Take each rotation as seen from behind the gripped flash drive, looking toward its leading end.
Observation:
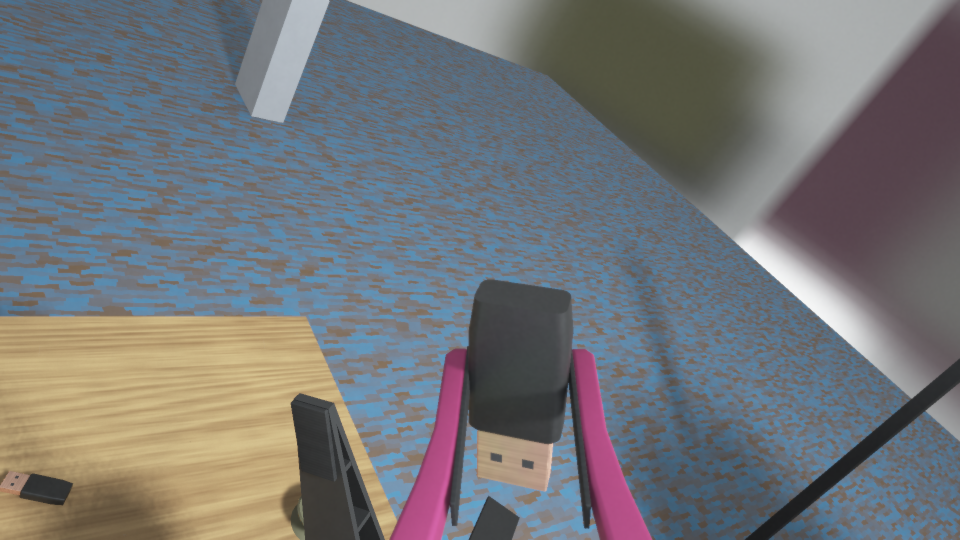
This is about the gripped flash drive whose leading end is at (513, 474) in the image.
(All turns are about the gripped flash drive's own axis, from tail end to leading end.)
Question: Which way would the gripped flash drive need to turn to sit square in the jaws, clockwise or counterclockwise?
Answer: counterclockwise

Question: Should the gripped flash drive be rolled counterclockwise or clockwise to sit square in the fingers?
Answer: counterclockwise
